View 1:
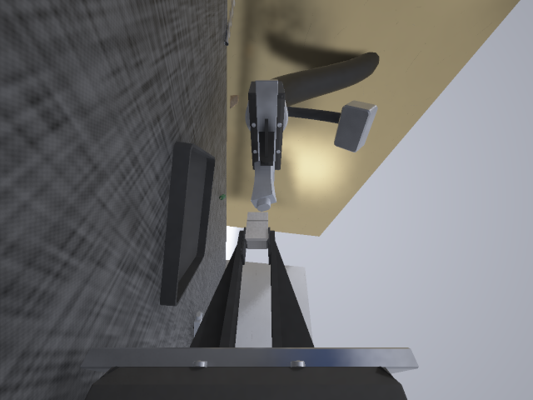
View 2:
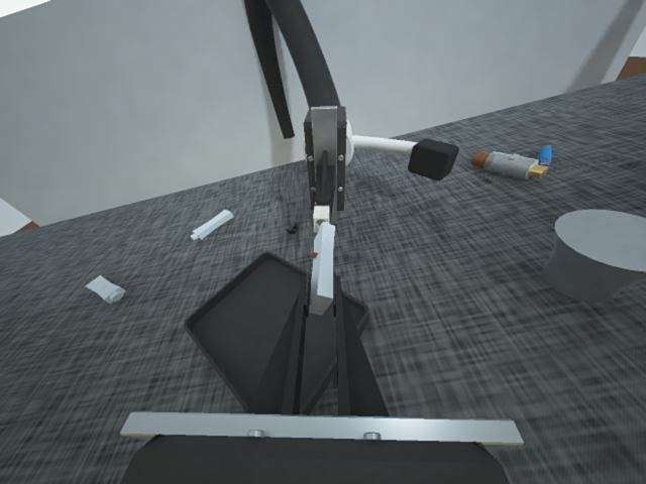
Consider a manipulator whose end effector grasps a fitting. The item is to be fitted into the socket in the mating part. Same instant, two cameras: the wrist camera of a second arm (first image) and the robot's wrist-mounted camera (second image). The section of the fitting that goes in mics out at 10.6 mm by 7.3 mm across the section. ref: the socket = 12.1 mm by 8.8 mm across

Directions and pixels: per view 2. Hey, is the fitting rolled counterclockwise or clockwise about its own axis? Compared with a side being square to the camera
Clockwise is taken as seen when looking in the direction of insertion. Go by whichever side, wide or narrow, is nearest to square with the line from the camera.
clockwise
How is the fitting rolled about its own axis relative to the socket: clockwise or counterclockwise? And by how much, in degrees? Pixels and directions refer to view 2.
22° clockwise
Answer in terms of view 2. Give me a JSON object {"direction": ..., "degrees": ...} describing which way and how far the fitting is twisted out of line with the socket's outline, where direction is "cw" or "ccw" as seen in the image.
{"direction": "cw", "degrees": 22}
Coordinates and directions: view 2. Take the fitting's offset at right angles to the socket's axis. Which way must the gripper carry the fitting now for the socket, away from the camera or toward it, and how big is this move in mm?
Away from the camera, 4.3 mm.
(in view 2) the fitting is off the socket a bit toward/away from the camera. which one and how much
toward, 4.3 mm
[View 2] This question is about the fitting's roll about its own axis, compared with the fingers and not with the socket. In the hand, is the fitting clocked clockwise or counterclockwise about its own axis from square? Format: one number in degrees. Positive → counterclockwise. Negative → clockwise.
-22
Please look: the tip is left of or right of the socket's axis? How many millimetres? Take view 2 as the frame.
2.7 mm right
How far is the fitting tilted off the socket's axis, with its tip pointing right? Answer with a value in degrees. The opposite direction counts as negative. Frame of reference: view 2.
0
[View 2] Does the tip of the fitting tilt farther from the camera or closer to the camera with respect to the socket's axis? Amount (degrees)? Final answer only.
0°
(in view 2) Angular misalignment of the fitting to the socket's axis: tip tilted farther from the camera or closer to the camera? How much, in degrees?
0°
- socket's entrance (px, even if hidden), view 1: (258, 217)
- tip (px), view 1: (263, 207)
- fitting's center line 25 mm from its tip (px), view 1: (264, 187)
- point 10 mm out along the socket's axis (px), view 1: (258, 207)
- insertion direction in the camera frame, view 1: [0.00, 0.68, -0.74]
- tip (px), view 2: (324, 227)
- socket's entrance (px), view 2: (321, 225)
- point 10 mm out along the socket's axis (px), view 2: (320, 234)
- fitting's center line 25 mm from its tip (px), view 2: (323, 252)
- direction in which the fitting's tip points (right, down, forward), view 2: [0.05, -0.69, 0.72]
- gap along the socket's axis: 6.6 mm
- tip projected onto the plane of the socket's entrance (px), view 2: (325, 221)
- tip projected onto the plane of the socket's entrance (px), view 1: (263, 214)
